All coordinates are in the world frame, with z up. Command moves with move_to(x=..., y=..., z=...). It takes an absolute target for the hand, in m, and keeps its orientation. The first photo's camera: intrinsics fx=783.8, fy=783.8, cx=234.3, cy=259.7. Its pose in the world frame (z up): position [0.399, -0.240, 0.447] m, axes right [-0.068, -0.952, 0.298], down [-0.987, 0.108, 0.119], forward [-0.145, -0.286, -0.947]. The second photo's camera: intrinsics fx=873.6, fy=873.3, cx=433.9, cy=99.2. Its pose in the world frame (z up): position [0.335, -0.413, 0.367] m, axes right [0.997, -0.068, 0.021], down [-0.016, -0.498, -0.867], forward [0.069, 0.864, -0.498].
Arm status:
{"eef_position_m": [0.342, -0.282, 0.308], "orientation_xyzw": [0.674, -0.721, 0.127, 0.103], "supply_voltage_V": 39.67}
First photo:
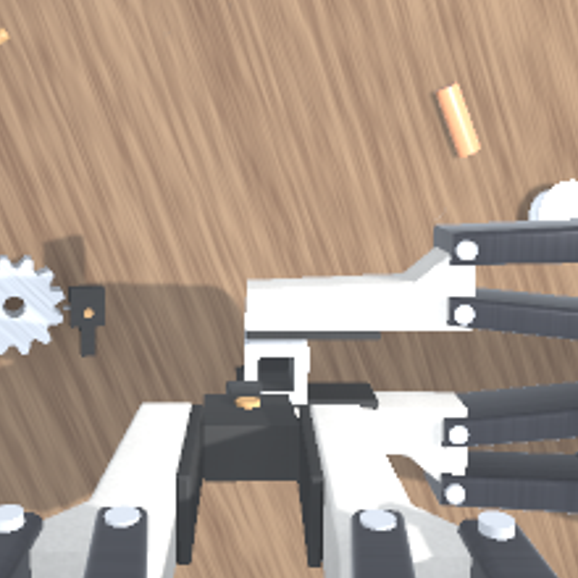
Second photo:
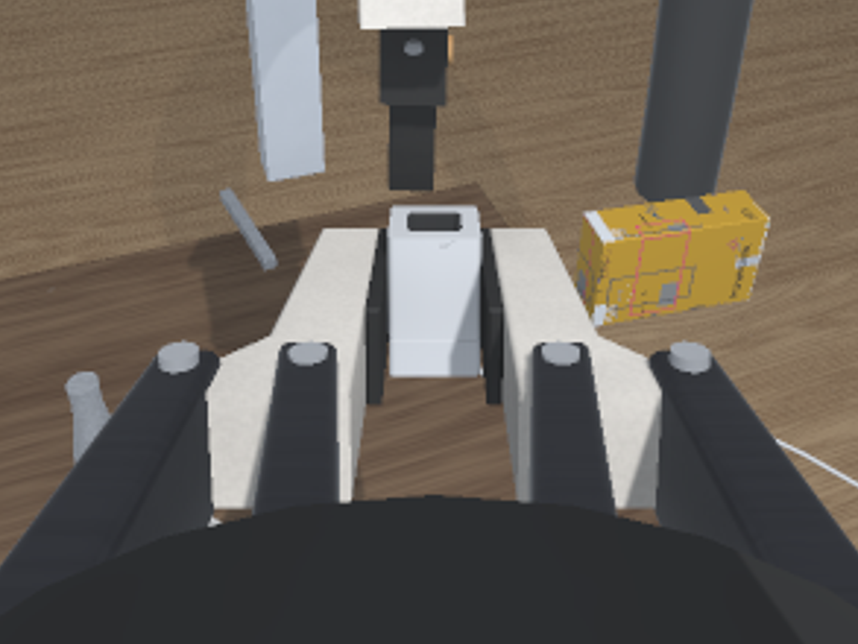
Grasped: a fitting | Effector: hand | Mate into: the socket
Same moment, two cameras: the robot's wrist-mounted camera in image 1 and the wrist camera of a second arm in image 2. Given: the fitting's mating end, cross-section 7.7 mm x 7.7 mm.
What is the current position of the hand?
[0.342, -0.282, 0.308]
